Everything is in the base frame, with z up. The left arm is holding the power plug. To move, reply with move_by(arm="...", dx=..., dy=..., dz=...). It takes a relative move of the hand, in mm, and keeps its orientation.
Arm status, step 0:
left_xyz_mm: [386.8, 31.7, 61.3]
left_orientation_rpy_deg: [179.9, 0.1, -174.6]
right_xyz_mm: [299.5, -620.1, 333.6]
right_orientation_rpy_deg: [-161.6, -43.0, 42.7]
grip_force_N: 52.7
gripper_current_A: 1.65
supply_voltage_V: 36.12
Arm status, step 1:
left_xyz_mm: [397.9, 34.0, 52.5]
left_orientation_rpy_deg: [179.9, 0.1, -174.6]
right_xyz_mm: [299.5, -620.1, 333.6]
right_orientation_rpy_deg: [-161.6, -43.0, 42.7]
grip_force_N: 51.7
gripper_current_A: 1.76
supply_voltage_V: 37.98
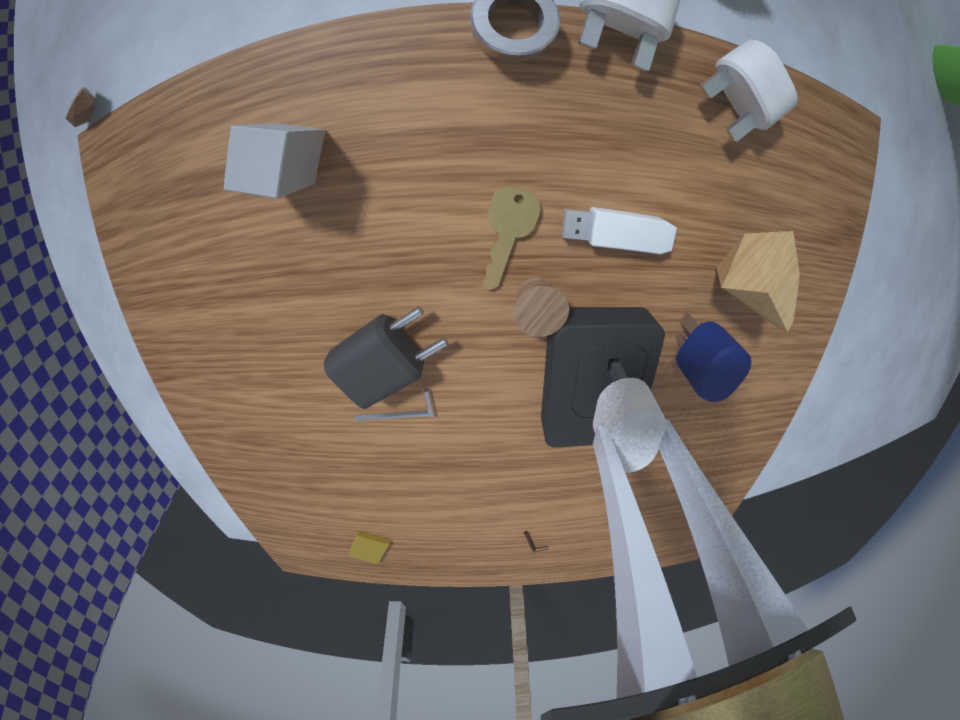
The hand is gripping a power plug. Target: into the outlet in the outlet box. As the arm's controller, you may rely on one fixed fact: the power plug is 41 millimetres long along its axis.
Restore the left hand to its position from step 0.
move_by(arm="left", dx=-11.1, dy=-2.3, dz=8.8)
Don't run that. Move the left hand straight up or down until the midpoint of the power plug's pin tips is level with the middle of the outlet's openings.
move_by(arm="left", dx=0.0, dy=0.0, dz=-2.1)
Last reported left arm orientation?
[179.9, 0.1, -174.6]
